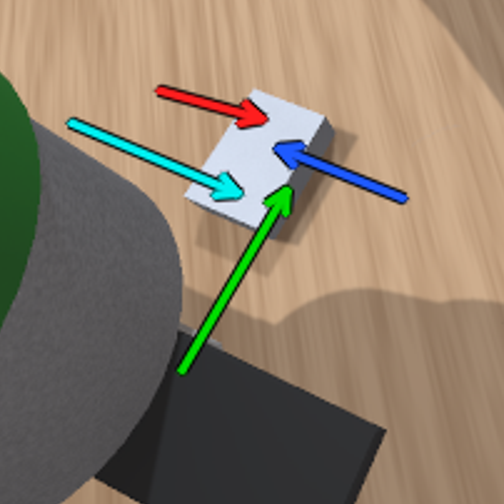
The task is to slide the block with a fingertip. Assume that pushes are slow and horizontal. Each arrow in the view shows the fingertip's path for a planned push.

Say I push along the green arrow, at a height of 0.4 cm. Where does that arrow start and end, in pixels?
From (181, 371) to (287, 190)

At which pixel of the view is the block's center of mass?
(263, 162)

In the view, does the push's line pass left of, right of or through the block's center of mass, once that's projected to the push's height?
Right of it

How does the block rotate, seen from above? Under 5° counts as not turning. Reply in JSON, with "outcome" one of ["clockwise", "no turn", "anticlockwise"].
{"outcome": "anticlockwise"}
